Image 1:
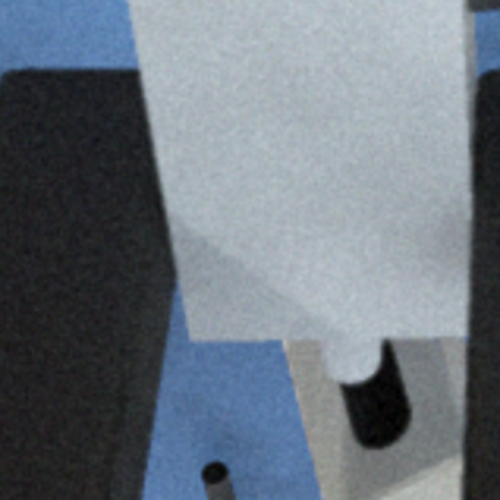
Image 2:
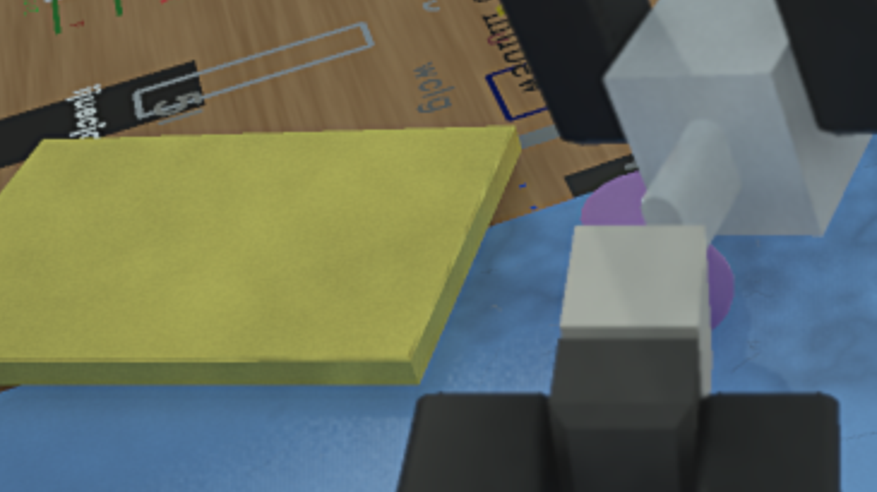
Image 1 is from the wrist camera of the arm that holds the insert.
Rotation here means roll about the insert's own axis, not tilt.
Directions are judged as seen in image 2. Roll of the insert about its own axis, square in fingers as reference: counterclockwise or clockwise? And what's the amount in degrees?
1 degree clockwise
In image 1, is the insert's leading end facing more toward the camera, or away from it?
Away
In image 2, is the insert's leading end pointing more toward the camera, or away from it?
Toward
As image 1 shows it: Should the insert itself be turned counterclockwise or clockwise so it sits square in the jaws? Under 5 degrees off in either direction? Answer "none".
none
